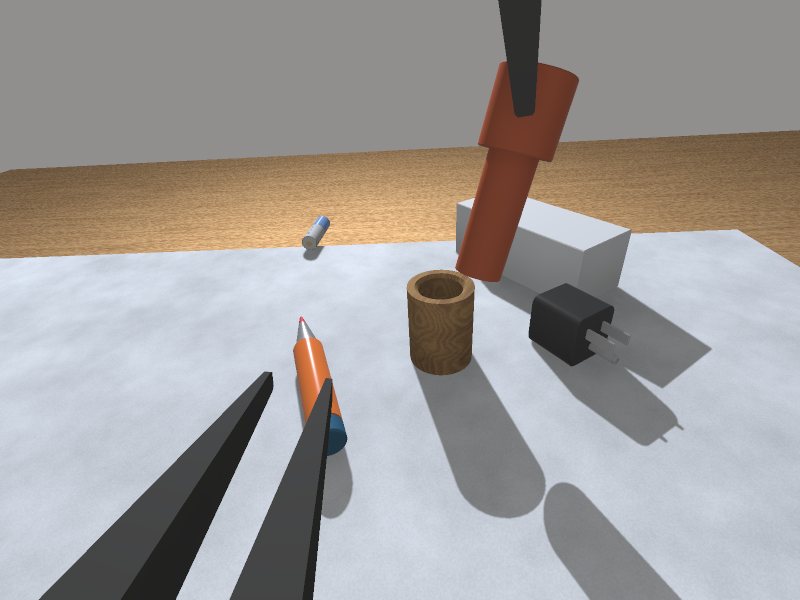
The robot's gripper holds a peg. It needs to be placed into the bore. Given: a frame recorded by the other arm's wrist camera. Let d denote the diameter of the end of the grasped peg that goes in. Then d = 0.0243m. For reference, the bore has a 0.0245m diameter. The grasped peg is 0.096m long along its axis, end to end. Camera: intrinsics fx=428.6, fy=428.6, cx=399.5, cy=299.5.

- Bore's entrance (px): (440, 285)
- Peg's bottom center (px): (477, 273)
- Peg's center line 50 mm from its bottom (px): (506, 176)
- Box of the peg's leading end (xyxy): [455, 265, 500, 282]
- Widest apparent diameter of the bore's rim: 45 px
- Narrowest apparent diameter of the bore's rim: 23 px
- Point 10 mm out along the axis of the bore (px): (440, 269)
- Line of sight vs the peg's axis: 76 degrees
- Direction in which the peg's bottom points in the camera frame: [-0.22, 0.91, 0.34]
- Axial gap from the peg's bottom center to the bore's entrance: 9 mm
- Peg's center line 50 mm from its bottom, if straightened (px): (482, 178)
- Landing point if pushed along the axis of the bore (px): (476, 288)

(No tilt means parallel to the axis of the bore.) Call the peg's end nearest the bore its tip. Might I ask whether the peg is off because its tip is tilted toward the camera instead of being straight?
Yes

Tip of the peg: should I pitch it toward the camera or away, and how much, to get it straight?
Away, 13°

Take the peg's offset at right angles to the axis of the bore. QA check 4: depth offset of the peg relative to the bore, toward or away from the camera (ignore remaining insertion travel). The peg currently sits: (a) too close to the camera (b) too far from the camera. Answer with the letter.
a

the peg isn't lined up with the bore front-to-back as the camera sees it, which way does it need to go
back, away from the camera

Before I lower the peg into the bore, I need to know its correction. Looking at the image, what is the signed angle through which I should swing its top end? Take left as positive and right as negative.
14°
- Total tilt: 20 degrees
